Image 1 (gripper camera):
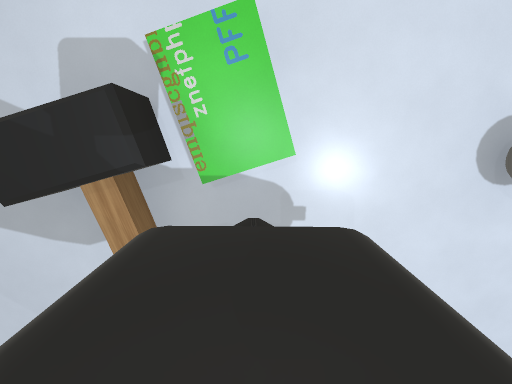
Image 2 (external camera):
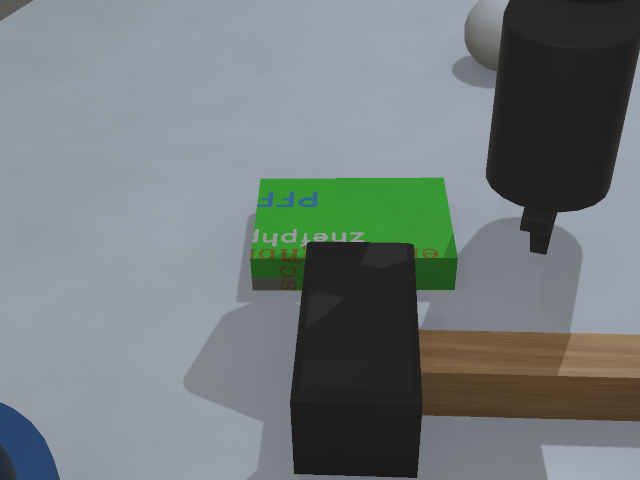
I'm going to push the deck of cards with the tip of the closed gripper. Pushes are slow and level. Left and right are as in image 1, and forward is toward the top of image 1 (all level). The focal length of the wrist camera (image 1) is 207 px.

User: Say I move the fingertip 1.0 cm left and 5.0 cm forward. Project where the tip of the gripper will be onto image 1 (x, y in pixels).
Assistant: (238, 152)

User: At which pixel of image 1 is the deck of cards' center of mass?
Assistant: (227, 101)

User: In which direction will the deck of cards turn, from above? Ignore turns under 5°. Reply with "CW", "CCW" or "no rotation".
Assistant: no rotation
